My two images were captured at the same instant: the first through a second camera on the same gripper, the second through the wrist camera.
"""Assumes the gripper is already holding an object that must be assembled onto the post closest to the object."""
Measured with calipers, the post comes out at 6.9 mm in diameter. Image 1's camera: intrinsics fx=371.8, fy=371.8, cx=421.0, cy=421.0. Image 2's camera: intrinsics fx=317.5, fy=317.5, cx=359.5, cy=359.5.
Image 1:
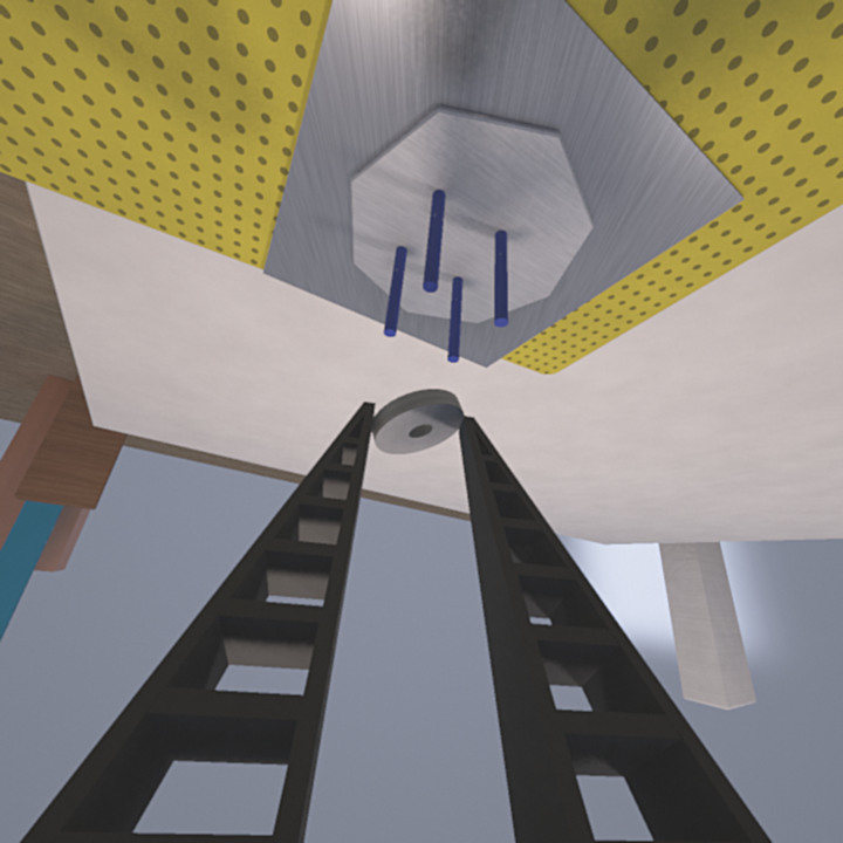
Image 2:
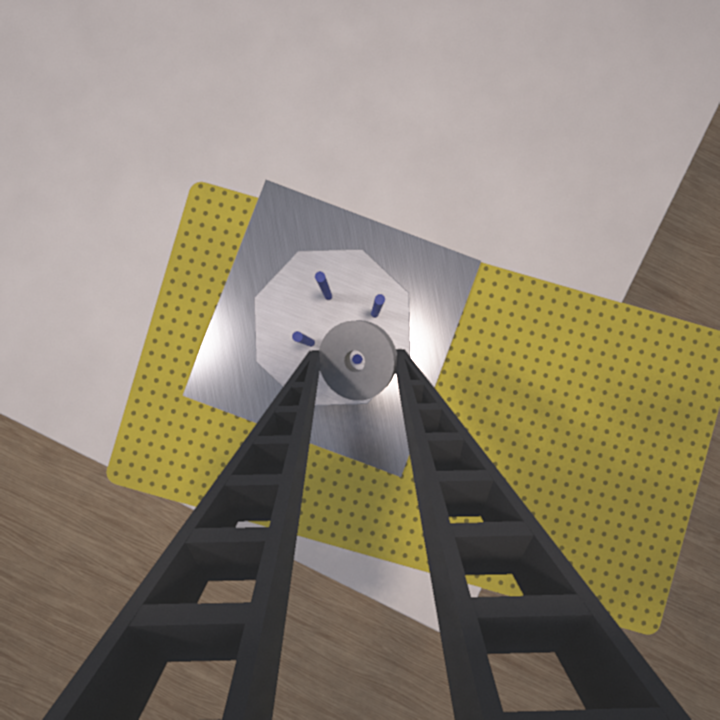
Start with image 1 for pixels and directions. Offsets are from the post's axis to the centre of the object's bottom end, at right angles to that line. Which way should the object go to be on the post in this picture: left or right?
right
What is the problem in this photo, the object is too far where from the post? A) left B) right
A
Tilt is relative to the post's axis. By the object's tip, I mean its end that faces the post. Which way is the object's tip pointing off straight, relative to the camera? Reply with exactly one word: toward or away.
away
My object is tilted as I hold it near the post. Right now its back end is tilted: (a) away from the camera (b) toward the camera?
b
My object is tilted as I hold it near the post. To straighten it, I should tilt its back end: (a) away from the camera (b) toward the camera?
a
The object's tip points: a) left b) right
a
